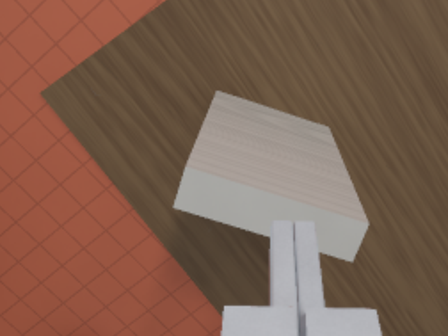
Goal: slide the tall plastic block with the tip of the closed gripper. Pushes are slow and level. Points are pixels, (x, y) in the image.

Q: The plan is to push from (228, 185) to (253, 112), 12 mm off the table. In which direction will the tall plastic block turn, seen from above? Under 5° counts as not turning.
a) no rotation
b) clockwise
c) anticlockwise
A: b
